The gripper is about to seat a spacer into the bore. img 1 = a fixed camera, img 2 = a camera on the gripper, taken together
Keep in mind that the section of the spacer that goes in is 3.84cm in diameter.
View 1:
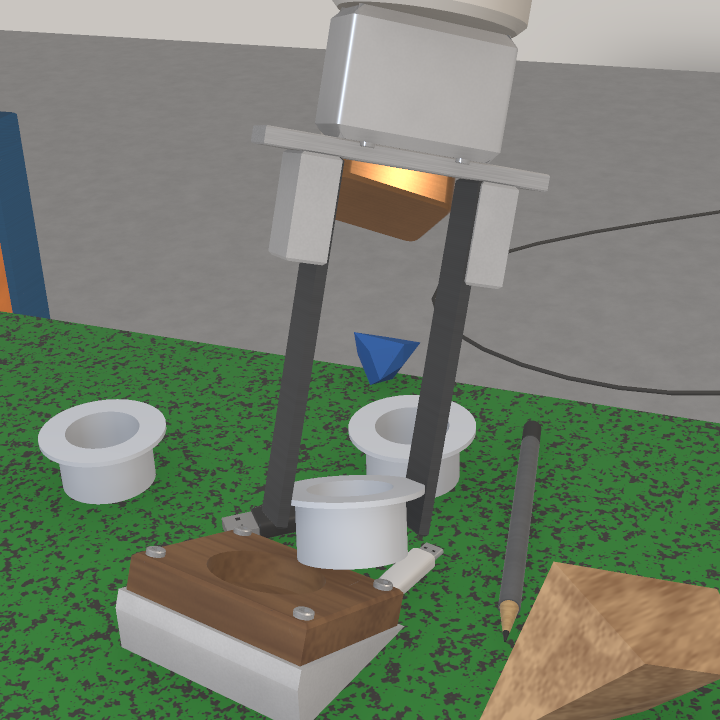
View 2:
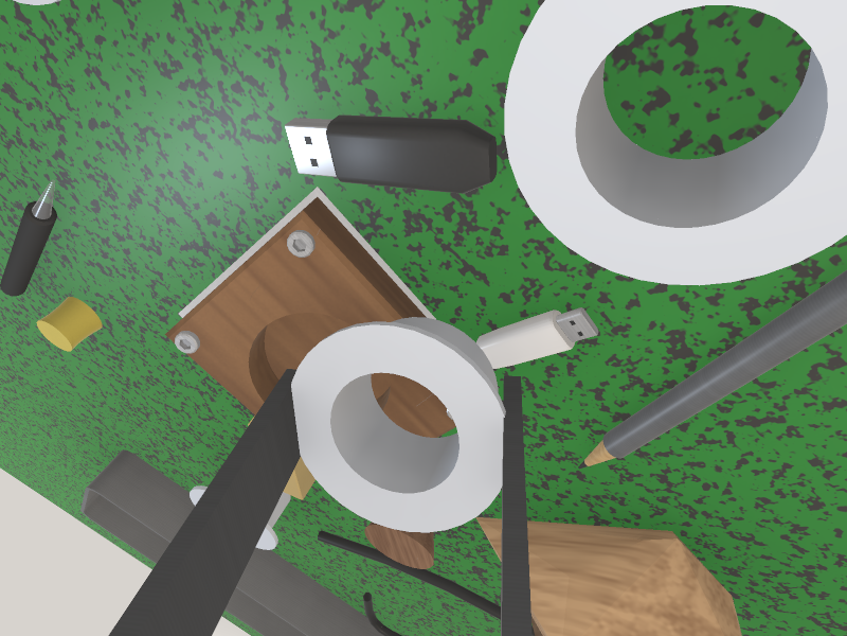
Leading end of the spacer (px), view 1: (352, 555)
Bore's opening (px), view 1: (266, 571)
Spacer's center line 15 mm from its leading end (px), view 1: (350, 513)
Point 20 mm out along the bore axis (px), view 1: (276, 515)
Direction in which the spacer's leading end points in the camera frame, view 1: [0.04, 1.00, 0.08]
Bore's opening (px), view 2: (318, 377)
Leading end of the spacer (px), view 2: (424, 386)
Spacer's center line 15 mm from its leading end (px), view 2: (405, 415)
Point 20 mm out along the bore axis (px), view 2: (295, 423)
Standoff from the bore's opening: 6.6 mm
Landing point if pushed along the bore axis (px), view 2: (427, 372)
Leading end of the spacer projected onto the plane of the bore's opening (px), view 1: (349, 573)

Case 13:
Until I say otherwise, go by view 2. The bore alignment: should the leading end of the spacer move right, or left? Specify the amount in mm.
27.7 mm left

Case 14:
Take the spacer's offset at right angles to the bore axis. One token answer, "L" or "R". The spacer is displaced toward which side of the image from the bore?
R

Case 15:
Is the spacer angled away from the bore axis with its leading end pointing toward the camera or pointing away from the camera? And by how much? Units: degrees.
3.9° away

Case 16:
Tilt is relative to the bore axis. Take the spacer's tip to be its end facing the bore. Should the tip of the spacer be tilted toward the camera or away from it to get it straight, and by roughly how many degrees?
Toward the camera, 3.9°

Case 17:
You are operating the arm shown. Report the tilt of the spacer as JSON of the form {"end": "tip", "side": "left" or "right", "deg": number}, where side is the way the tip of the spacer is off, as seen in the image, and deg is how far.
{"end": "tip", "side": "right", "deg": 12.4}

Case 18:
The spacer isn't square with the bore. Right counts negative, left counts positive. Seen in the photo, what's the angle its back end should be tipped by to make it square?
-12.4°

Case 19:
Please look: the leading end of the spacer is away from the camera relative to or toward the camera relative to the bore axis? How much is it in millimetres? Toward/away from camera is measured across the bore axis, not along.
13.8 mm toward

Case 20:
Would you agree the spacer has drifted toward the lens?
Yes
